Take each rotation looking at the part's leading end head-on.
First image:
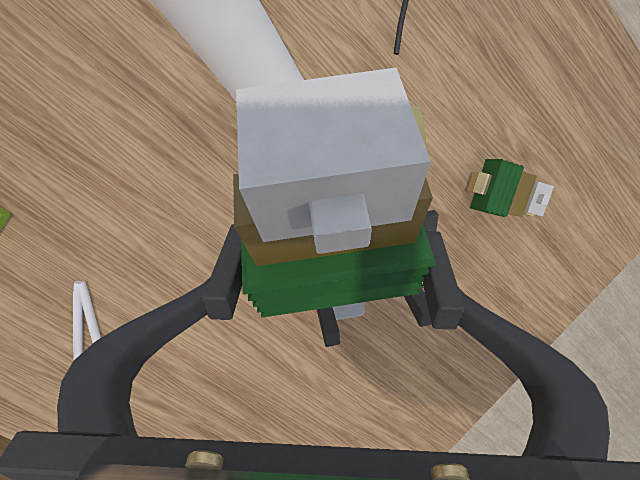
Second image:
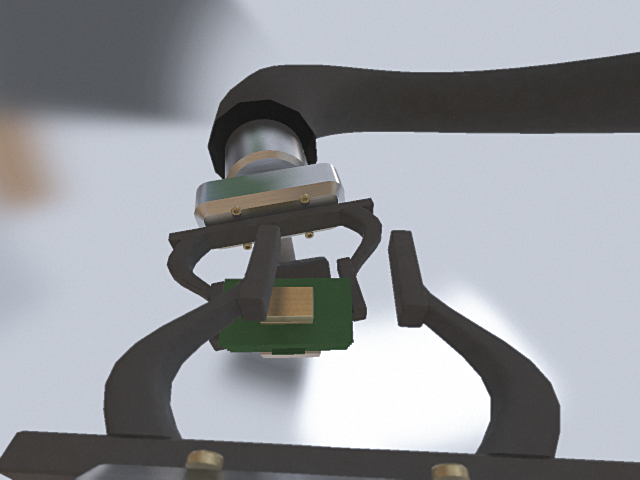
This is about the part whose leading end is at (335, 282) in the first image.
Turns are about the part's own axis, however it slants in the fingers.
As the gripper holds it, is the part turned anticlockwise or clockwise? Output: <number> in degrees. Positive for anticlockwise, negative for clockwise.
-11
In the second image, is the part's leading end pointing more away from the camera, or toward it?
toward
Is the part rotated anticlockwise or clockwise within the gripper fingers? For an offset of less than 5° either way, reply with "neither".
clockwise
